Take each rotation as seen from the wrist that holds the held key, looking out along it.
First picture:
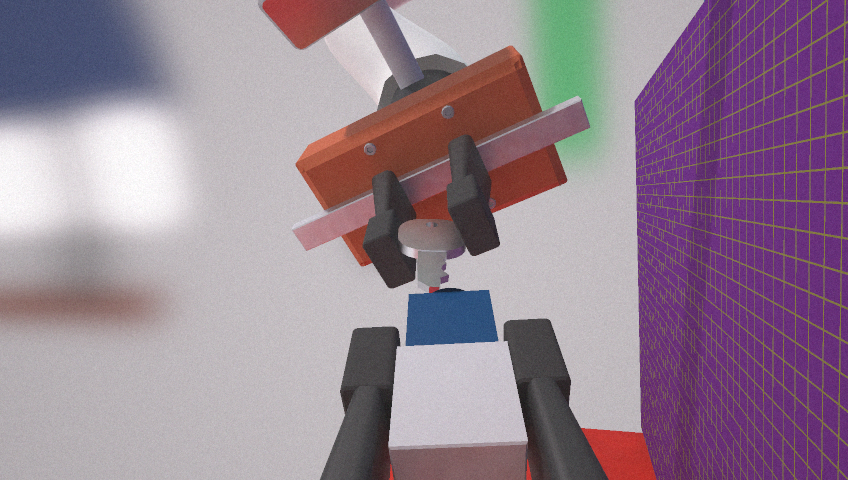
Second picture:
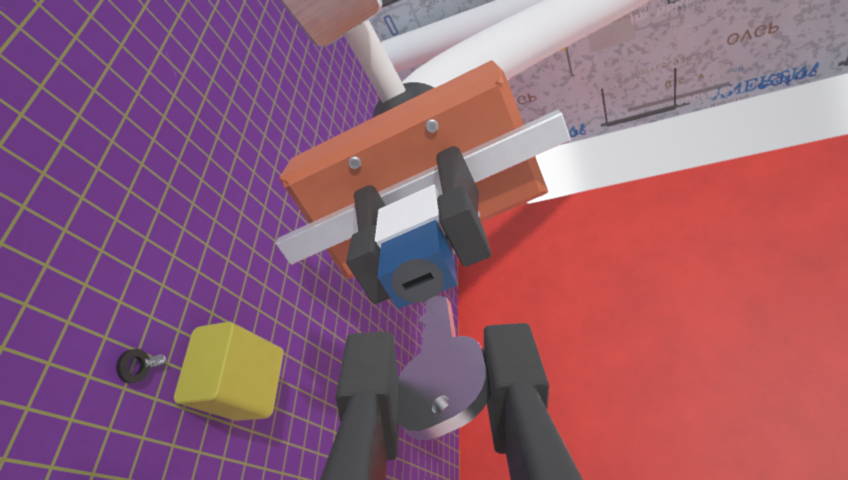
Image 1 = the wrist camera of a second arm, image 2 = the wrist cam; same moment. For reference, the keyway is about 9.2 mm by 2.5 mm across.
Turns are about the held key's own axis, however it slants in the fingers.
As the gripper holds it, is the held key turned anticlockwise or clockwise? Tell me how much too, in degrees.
28 deg anticlockwise
